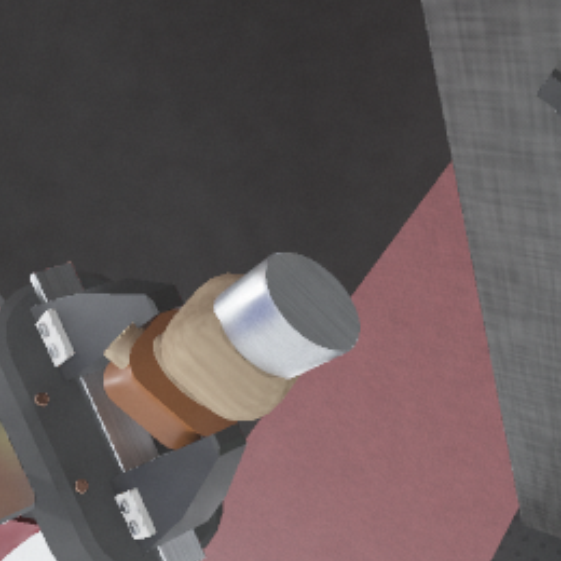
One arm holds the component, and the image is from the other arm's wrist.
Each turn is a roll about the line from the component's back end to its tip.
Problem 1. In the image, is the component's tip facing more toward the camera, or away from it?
toward

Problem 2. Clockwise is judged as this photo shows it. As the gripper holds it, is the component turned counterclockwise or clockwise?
counterclockwise

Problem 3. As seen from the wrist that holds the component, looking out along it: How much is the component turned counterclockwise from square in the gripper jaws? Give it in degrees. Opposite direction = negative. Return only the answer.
-26.4

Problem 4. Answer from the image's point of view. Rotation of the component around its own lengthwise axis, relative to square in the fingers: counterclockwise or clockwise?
counterclockwise

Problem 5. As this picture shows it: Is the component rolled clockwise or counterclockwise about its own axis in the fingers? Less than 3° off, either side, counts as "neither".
counterclockwise
